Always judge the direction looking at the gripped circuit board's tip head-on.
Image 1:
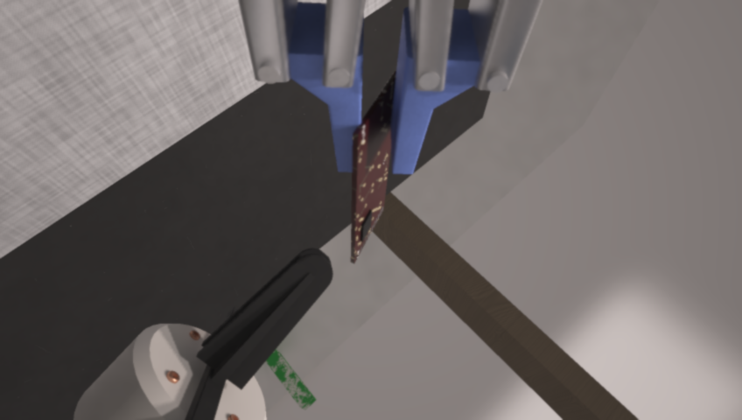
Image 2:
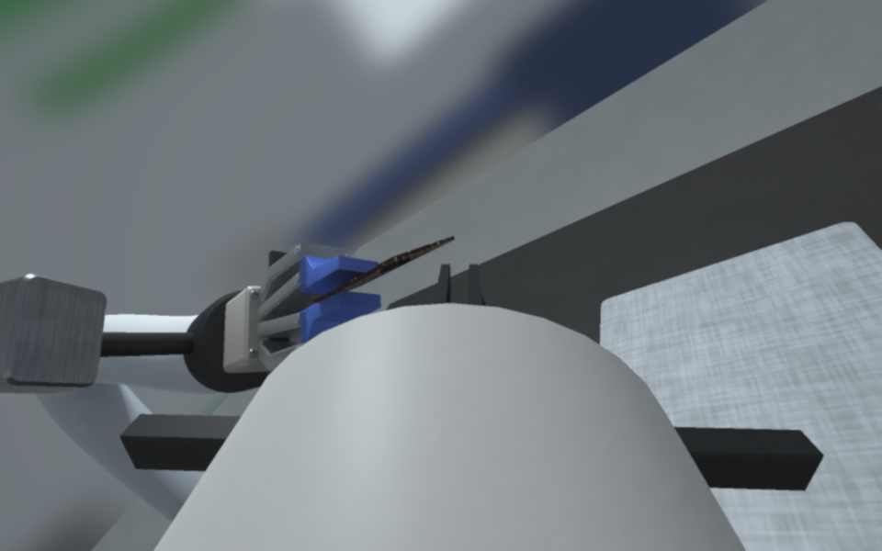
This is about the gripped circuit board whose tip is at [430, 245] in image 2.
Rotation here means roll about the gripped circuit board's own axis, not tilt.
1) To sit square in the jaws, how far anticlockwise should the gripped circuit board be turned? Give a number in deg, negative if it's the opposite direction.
-23.9
